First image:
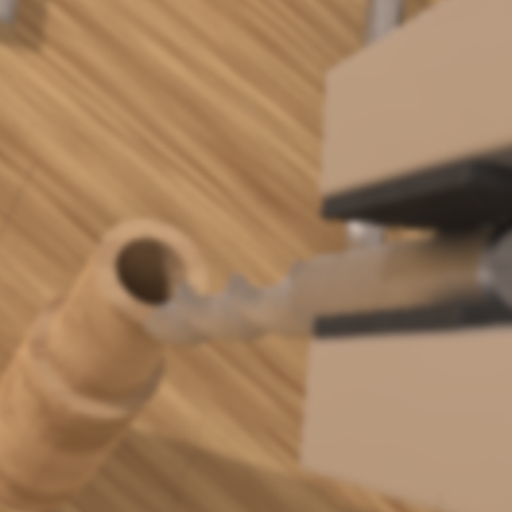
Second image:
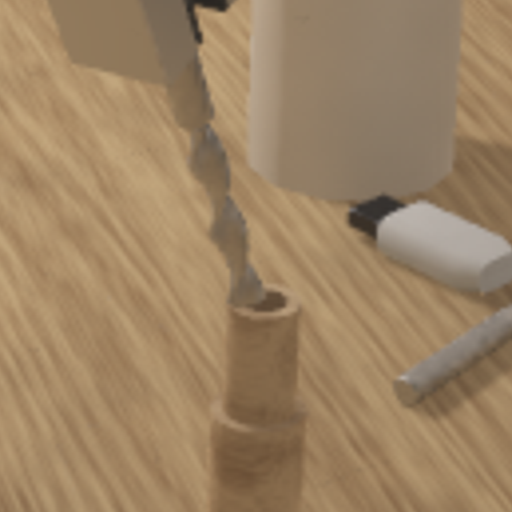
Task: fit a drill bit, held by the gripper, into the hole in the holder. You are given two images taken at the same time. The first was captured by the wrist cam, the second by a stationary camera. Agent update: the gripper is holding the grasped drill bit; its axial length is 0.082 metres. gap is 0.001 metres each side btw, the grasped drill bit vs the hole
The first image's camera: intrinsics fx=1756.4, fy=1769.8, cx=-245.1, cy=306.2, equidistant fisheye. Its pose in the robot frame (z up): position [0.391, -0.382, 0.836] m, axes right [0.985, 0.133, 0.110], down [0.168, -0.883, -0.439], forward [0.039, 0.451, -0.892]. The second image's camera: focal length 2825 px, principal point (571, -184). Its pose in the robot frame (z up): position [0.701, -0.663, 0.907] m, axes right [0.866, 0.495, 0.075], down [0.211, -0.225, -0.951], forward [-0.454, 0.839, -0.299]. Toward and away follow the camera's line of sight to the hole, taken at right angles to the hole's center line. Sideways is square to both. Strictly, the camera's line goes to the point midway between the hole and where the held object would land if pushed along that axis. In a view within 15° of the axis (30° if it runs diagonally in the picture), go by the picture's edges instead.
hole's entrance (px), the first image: (151, 271)
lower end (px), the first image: (171, 315)
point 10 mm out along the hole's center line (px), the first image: (180, 228)
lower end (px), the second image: (247, 299)
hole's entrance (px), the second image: (264, 300)
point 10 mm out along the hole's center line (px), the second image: (266, 249)
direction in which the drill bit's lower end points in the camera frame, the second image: [0.12, 0.78, 0.62]
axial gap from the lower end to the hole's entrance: 3.5 mm
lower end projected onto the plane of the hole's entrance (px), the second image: (246, 317)
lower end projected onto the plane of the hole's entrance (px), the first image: (161, 329)
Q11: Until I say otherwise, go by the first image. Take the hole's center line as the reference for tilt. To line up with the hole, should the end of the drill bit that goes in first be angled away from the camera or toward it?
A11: toward
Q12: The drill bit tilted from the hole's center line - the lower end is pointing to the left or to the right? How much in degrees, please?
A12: left, 12°
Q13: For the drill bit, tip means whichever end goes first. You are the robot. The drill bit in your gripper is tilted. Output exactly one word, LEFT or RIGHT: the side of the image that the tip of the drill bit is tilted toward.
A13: LEFT
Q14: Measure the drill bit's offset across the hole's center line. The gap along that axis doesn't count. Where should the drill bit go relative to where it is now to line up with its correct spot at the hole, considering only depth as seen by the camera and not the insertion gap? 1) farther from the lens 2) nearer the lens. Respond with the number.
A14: 1
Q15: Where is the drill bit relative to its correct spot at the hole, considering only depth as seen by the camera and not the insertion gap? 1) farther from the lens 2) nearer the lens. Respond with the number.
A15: 2
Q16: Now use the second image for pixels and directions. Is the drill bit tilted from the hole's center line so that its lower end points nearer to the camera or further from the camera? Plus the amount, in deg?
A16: further, 20°
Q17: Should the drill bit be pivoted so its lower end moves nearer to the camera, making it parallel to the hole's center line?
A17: yes
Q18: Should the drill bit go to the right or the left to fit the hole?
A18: It should go to the right.
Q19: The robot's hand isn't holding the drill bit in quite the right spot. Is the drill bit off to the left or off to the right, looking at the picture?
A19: It's off to the left.
